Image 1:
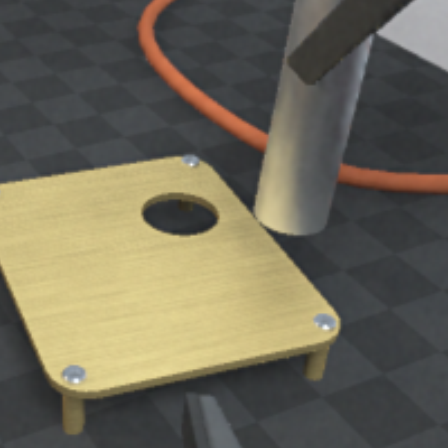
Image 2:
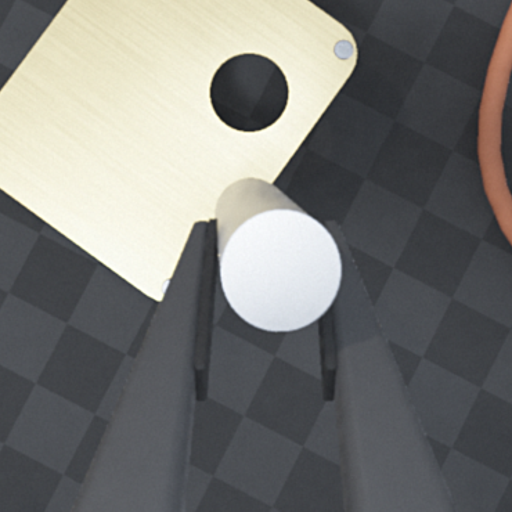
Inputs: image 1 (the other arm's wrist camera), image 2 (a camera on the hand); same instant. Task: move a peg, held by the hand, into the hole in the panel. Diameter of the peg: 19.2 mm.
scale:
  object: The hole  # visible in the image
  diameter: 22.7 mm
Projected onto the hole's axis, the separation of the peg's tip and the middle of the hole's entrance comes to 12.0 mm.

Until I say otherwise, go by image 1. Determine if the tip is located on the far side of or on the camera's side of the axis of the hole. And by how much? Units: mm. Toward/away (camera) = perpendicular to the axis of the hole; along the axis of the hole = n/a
Camera's side, 12.5 mm

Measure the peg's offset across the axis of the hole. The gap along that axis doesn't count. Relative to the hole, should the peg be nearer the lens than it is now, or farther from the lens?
Farther

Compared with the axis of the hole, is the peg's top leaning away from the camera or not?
Yes

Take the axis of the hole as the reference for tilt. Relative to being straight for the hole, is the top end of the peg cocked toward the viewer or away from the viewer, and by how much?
Away from the viewer, 4°

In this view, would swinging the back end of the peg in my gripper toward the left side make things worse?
No
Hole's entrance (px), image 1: x=179, y=213
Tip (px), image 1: x=289, y=216
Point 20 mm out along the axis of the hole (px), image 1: x=186, y=154
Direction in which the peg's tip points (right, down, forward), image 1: [-0.05, 0.84, 0.53]
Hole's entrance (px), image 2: x=249, y=92
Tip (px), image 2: x=250, y=213
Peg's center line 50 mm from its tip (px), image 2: x=266, y=242
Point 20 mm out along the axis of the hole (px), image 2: x=247, y=89
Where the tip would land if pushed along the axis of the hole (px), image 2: x=251, y=209
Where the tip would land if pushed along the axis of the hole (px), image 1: x=283, y=252
